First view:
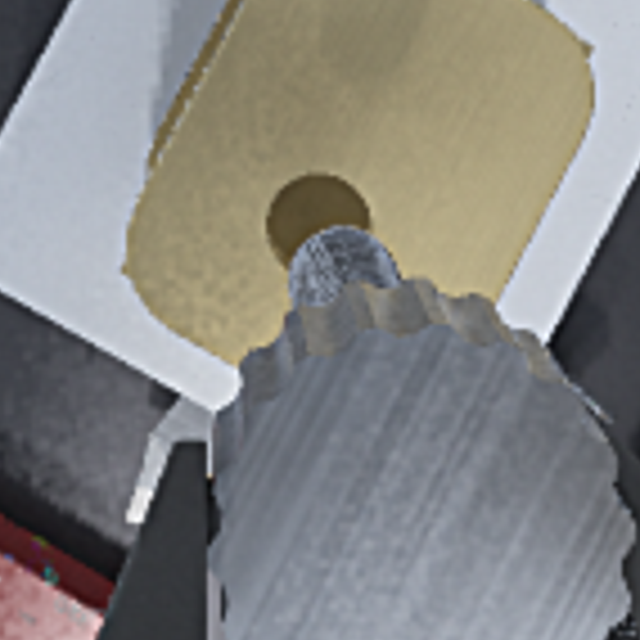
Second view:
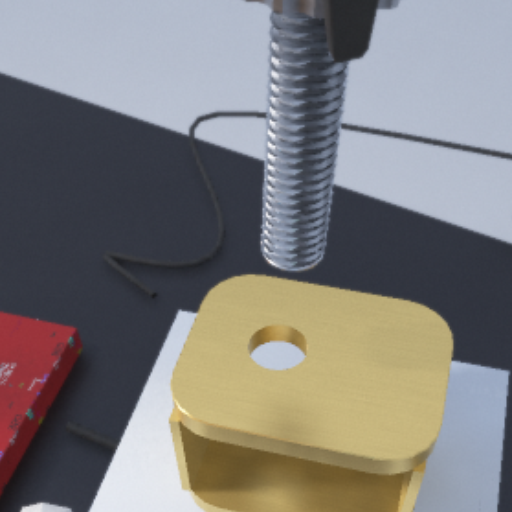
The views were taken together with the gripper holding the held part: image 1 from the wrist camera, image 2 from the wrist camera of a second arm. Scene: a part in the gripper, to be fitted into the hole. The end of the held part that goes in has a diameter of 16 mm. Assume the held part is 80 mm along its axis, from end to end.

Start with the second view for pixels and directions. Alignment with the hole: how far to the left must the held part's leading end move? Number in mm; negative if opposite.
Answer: +3.4
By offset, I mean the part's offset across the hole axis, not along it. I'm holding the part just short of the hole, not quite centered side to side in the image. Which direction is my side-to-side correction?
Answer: Leftward.
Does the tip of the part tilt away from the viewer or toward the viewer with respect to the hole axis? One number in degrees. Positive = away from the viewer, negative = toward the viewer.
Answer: +1.2
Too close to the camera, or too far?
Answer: Too close.
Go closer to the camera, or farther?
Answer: Farther.
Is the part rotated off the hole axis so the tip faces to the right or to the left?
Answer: left
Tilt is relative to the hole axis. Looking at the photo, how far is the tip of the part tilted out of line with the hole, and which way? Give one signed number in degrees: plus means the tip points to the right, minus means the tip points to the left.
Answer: -2.4°
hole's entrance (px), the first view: (319, 227)
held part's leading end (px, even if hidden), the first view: (343, 281)
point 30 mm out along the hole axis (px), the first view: (327, 287)
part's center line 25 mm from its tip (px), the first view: (360, 340)
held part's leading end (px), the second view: (292, 251)
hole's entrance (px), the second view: (278, 346)
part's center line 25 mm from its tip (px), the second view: (300, 162)
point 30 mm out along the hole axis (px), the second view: (279, 267)
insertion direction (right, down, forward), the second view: [0.00, 0.56, 0.83]
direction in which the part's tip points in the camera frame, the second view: [-0.04, 0.54, 0.84]
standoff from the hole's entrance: 36.3 mm
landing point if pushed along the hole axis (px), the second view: (289, 349)
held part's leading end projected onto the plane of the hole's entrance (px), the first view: (330, 208)
